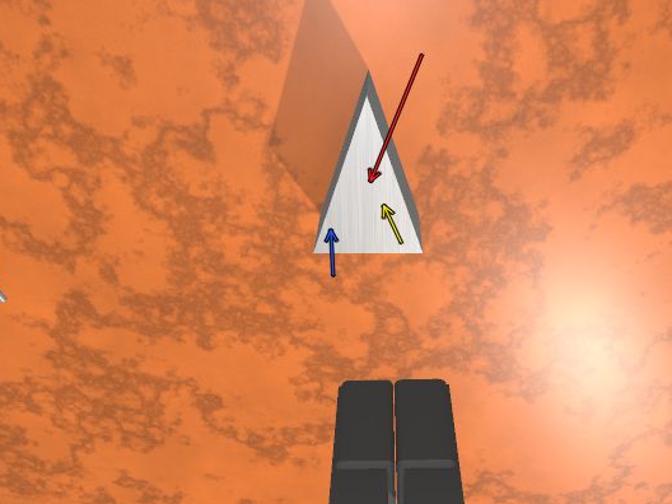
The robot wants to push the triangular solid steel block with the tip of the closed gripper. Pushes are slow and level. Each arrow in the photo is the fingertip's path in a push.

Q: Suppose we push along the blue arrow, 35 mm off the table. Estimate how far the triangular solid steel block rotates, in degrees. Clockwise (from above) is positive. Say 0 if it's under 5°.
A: 12
